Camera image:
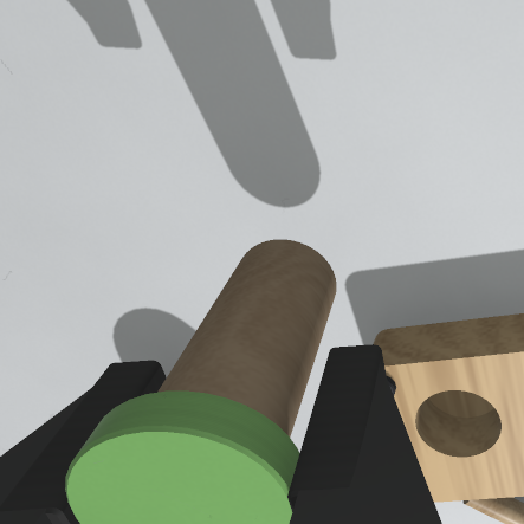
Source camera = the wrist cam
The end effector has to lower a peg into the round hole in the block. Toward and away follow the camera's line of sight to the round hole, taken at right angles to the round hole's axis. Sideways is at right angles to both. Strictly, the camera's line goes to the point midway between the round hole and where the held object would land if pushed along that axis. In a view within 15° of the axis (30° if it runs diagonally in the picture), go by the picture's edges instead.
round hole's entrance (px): (458, 424)
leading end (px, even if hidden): (289, 277)
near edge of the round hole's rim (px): (473, 393)
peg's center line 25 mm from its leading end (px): (256, 349)
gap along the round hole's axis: 1.2 mm
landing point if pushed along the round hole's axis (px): (291, 275)
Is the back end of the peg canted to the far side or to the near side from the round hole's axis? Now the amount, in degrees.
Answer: far side, 0.5 degrees
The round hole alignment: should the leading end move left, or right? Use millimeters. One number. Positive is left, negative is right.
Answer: -47.8
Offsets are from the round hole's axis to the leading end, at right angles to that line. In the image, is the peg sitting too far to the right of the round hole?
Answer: No
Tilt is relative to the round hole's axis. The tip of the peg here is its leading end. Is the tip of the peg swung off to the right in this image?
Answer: No.
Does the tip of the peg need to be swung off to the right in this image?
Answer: Yes.
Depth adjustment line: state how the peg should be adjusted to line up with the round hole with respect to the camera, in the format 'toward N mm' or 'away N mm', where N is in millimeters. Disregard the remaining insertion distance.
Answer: away 24.2 mm
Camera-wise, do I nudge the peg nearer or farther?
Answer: farther
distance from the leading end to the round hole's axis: 53.6 mm
